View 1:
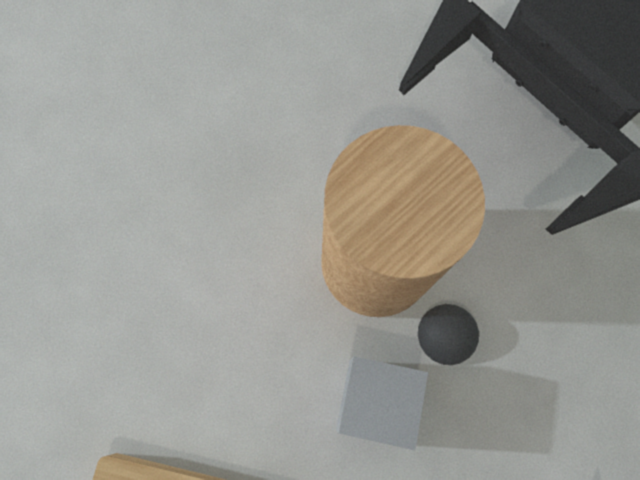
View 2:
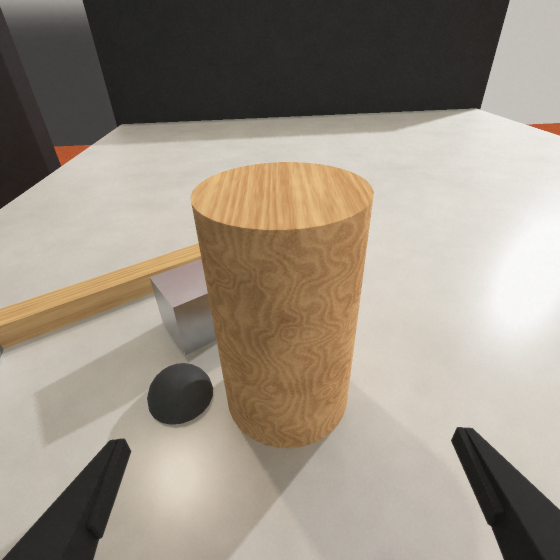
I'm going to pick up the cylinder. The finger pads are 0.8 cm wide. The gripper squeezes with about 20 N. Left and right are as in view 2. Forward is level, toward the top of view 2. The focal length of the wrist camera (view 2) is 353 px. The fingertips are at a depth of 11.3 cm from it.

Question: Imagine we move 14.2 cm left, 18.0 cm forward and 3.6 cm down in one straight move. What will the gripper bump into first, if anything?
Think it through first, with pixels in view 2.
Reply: Path of the gripper's tip: (290, 438) to (109, 256)
Height above the table: 5.9 cm to 2.3 cm
After 5.1 cm, a finger hits the cylinder at (340, 354).
Answer: The cylinder
